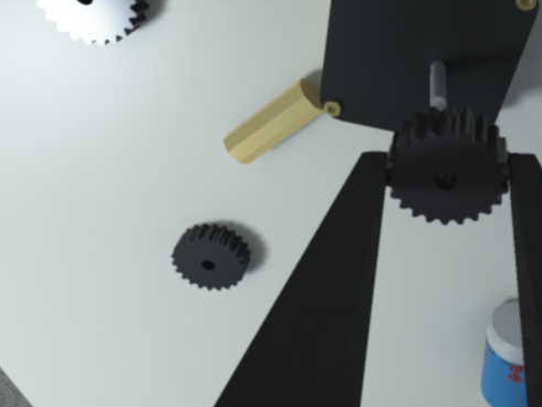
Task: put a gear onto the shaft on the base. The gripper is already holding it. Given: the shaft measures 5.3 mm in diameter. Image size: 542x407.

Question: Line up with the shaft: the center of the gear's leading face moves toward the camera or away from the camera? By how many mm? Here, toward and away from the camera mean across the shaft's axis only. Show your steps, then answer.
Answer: Leading end at [448, 155], shaft at [438, 104]
Gap along the axis ≈ 12.6 mm
Pushed straight on, it lands at [448, 134]
Its miss has a component of 30.2 px away from the camera
Scale that way ≈ 2.64 px/mm
Offset = 30.2 / 2.64 = 11.4 mm
Answer: toward, 11.4 mm

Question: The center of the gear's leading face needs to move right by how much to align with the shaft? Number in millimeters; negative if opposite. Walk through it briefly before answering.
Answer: Leading end at [448, 155], shaft at [438, 104]
Gap along the axis ≈ 12.6 mm
Pushed straight on, it lands at [448, 134]
Its miss has a component of 9.0 px right
Scale that way ≈ 3.06 px/mm
Offset = 9.0 / 3.06 = 2.9 mm
Answer: -2.9
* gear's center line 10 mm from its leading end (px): [446, 176]
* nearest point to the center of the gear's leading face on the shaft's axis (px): [438, 125]
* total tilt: 5°
